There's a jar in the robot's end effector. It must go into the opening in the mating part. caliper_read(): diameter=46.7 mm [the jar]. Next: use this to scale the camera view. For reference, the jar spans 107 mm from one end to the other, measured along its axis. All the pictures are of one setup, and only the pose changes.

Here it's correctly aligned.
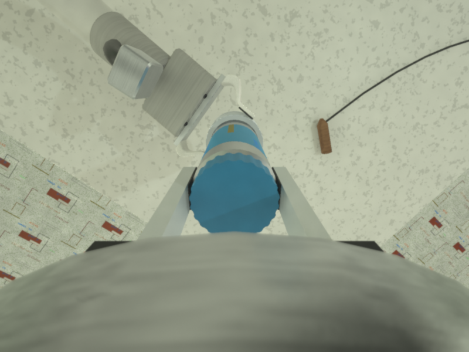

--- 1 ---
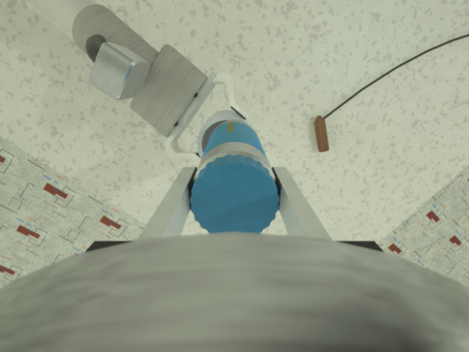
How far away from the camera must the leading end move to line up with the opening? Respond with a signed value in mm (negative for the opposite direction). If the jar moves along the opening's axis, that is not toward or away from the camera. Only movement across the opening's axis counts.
+2

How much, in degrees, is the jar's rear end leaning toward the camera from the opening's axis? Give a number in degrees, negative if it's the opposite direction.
0

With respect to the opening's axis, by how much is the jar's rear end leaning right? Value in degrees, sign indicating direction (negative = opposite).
0

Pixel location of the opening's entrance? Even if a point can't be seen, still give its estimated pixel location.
(226, 145)

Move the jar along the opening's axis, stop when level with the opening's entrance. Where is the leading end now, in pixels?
(234, 143)
